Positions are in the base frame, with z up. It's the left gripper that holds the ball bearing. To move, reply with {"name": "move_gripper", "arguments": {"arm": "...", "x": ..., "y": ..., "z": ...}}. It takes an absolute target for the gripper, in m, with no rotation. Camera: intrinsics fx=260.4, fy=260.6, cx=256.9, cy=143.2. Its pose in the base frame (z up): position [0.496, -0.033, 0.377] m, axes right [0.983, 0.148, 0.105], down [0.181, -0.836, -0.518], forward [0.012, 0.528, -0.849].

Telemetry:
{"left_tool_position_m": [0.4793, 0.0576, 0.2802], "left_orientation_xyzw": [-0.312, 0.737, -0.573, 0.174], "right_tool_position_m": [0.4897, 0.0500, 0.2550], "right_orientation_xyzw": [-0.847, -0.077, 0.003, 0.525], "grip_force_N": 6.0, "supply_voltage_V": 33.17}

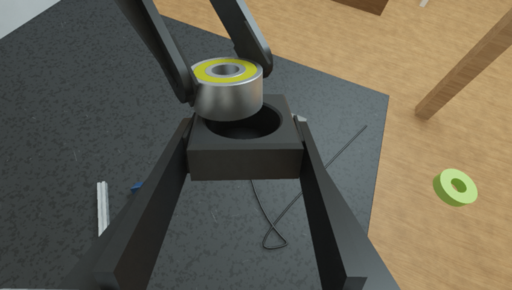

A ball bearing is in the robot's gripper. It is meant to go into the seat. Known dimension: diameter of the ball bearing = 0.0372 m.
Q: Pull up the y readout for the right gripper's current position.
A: 0.0500

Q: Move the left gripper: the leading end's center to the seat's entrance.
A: {"name": "move_gripper", "arguments": {"arm": "left", "x": 0.4891, "y": 0.0468, "z": 0.2847}}
